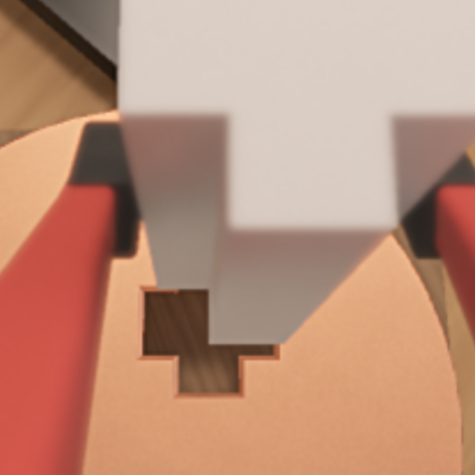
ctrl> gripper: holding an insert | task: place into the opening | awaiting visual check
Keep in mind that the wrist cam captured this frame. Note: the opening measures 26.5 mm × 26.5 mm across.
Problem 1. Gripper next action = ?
Swing the insert's upper end 4° toward the top of the picture, pivoting on its lower end. Move the insert 4.5 mm to the left and 3.6 mm toward the top of the picture. Then push it straight in.

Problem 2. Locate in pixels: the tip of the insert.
(245, 250)

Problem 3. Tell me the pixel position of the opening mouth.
(208, 322)

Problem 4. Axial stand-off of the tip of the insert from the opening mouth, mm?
Can't tell exactly from nearly end-on: about 77 to 105 mm. A look from the side would settle it.

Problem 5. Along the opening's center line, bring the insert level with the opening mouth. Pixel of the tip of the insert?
(230, 341)
